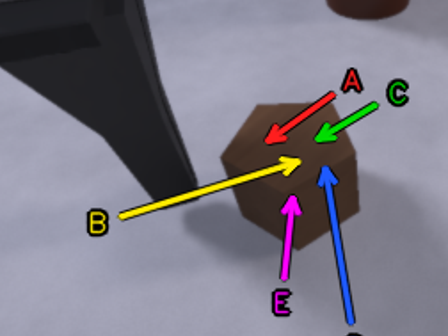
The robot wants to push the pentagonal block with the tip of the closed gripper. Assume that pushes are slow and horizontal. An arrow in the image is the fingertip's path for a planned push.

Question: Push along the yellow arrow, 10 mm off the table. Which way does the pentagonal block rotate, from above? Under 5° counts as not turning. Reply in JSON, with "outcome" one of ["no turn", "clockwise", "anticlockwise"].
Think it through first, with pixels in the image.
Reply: The push goes from (121, 216) to (297, 162).
In the image, it goes mostly right.
The center of mass is at (297, 171). Projected to the push's height, it's at (299, 184).
The push's line passes above the center of mass.
Pushing right, above the center of mass, turns it clockwise.
Answer: {"outcome": "clockwise"}
